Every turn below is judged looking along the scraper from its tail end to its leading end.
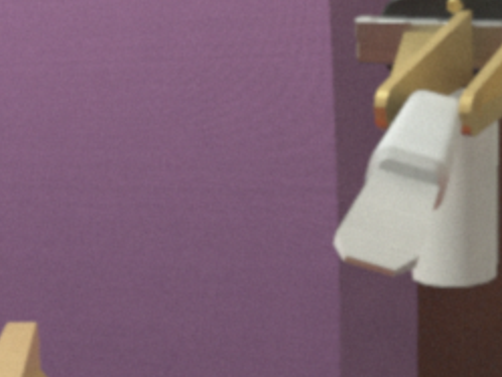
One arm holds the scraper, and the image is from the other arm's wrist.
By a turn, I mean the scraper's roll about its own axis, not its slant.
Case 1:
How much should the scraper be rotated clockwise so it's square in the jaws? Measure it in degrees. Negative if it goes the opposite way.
14
